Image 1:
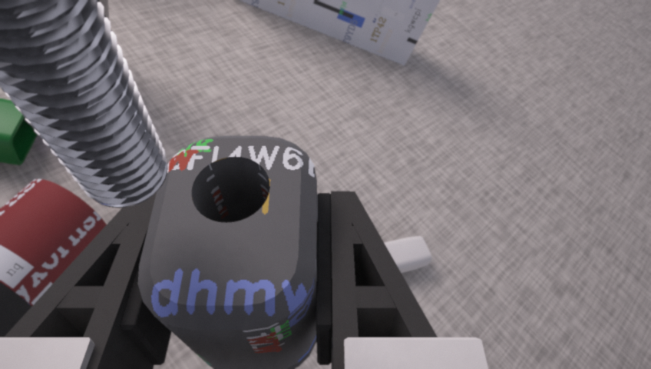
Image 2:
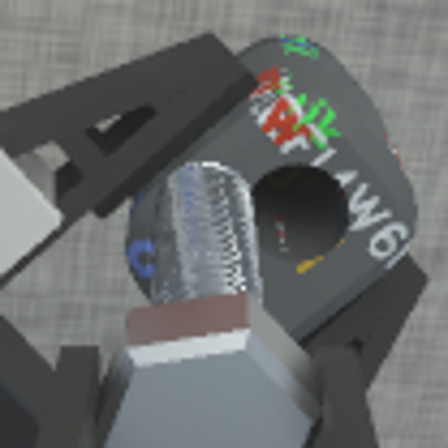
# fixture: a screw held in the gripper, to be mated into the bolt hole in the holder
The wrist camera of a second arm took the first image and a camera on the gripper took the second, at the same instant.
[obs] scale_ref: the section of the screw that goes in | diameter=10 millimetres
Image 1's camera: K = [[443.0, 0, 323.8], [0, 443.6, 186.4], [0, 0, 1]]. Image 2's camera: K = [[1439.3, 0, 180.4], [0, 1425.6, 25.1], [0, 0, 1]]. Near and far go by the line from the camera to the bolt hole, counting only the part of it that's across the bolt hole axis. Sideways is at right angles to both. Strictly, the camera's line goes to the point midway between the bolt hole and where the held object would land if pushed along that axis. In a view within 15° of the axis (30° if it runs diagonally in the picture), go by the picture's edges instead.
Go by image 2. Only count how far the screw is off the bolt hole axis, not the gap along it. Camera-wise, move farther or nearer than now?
Farther
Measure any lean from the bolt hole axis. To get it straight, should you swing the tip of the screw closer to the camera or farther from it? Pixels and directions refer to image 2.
farther
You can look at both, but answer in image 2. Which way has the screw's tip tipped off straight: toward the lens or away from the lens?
Toward the lens, by 5.5°.
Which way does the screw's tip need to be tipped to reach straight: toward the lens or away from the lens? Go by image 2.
Away from the lens, by 5.5°.
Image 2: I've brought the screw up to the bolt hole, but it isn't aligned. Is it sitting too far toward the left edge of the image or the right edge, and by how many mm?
The left edge, 10 mm
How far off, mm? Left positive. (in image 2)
10 mm
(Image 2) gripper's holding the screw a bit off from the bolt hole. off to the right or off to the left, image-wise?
to the left
